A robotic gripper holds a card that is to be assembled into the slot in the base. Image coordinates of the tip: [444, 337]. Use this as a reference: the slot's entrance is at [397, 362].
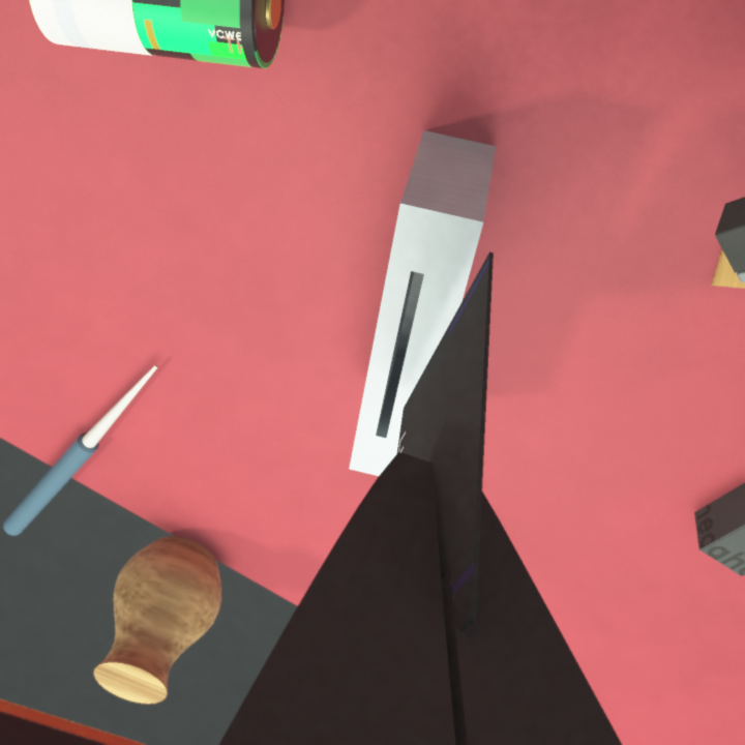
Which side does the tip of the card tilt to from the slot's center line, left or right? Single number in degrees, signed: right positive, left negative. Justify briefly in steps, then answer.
Tip at [444, 337]
30 mm back along its center line: [434, 433]
If it were straight, that would be at [426, 425]
The difference has a component of 9.1 px right
At about 4.8 px/mm, that's 9.1 / 4.8 = 1.9 mm
Its rear end leans asin(1.9 / 30) = 4° that way, so its tip points left
Final answer: -4

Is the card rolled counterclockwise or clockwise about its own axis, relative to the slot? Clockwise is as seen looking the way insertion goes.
Clockwise

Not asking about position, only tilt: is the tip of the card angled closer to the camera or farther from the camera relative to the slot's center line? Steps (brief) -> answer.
Tip at [444, 337]
30 mm back along its center line: [434, 433]
If it were straight, that would be at [426, 425]
The difference has a component of 6.2 px farther from the camera
At about 3.39 px/mm, that's 6.2 / 3.39 = 1.8 mm
Its rear end leans asin(1.8 / 30) = 3° that way, so its tip points closer to the camera
Final answer: Closer

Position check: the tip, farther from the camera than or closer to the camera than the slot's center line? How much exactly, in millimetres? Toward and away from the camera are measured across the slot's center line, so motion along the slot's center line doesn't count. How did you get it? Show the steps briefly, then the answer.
Tip at [444, 337], slot at [397, 362]
Gap along the axis ≈ 6.4 mm
Pushed straight in, it lands at [447, 320]
Its miss has a component of 51.1 px closer to the camera
Scale that way ≈ 3.14 px/mm
Offset = 51.1 / 3.14 = 16.3 mm
Final answer: 16.3 mm closer

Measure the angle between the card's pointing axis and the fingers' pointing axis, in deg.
21

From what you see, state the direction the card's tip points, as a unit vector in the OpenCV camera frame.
[0.13, -0.71, 0.70]

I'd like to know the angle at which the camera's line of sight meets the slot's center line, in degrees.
41

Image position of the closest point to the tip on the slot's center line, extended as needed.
[393, 378]
